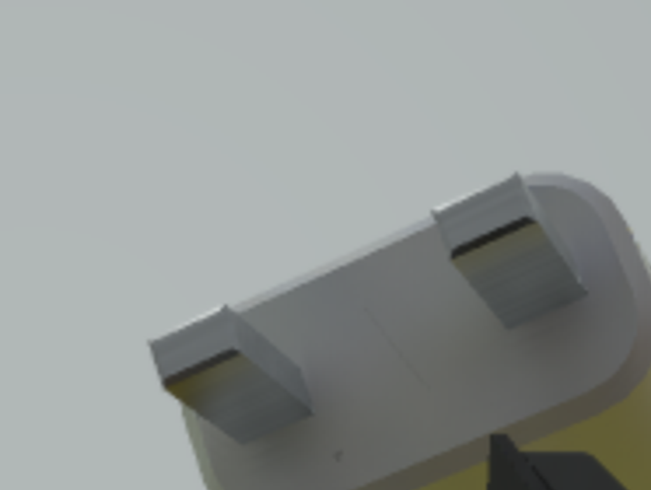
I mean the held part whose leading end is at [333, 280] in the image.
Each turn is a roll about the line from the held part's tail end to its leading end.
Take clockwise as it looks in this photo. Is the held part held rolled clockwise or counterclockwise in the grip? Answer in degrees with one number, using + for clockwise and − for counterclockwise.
7

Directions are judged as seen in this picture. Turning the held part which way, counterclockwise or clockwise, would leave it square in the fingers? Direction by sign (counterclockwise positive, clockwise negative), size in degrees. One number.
7

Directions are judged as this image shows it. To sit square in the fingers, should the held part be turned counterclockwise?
yes

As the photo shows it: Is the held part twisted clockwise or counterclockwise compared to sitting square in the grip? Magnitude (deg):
7 degrees clockwise
